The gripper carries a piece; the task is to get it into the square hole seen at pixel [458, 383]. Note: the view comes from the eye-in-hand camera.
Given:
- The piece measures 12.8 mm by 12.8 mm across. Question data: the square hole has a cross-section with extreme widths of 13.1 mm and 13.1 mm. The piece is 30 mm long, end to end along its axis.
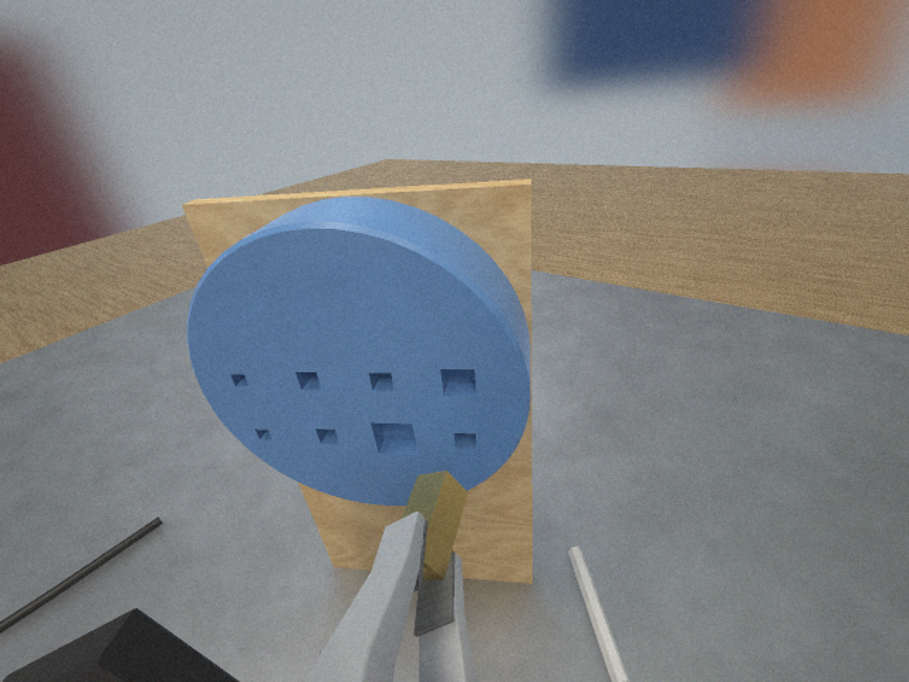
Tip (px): [443, 482]
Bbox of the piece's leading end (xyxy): [421, 470, 465, 493]
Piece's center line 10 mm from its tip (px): [434, 509]
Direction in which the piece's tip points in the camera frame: [0.26, -0.64, 0.73]
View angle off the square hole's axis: 39 deg

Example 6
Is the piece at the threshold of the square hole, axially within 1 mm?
No
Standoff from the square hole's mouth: 0.0330 m
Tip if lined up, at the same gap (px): [444, 446]
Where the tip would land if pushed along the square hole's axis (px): [457, 416]

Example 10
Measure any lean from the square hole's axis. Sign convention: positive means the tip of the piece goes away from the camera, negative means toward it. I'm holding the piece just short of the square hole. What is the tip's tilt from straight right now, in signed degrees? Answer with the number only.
-10

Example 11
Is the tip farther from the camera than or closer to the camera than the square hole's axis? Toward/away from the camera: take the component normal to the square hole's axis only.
Farther

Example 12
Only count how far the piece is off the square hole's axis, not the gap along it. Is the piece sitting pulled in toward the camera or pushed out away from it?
Pushed out away from the camera, 17.1 mm.

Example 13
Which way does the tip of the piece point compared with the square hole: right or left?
Right

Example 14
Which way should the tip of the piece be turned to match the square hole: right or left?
Left

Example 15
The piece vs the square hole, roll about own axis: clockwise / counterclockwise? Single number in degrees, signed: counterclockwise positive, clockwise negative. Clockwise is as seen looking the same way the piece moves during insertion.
28

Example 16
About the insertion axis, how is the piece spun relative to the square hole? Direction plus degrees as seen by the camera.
CCW 28°
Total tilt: 11 deg
